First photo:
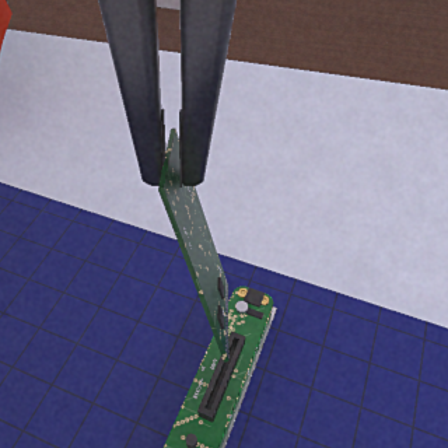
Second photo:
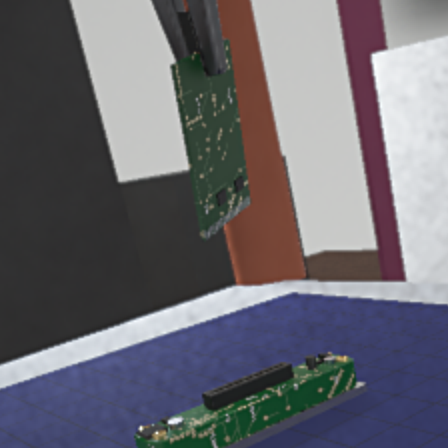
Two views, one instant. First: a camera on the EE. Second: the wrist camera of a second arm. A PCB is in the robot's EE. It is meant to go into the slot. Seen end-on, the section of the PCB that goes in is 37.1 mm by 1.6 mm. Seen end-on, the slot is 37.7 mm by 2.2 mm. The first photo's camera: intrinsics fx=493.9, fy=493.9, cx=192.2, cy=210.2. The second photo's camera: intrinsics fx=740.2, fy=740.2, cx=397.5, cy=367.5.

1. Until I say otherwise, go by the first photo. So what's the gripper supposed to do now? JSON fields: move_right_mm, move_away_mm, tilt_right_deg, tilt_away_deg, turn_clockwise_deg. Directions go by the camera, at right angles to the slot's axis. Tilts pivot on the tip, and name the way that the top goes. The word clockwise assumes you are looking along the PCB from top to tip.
{"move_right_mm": -0.2, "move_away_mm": 9.9, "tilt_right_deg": 16, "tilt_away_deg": -14, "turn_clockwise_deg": 23}
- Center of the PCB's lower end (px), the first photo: (226, 320)
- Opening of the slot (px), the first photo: (222, 371)
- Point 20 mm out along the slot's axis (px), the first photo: (223, 353)
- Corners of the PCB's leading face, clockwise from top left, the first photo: (224, 285), (228, 285), (228, 361), (224, 362)
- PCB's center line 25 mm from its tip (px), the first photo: (207, 269)
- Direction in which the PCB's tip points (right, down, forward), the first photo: [0.28, 0.80, 0.52]
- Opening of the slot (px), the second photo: (247, 377)
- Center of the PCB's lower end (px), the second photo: (227, 221)
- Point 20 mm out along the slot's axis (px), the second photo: (238, 335)
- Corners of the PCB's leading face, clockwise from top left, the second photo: (202, 240), (248, 203), (251, 203), (205, 241)
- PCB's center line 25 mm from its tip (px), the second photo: (218, 165)
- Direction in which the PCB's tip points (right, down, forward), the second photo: [0.00, 0.79, 0.62]
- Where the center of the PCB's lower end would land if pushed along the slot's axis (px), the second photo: (261, 370)
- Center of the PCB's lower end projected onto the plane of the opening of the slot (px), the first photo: (222, 392)
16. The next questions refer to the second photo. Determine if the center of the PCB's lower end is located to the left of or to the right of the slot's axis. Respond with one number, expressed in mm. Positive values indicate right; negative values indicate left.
+6.5
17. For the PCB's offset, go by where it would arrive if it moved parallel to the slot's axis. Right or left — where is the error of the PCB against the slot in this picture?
Right
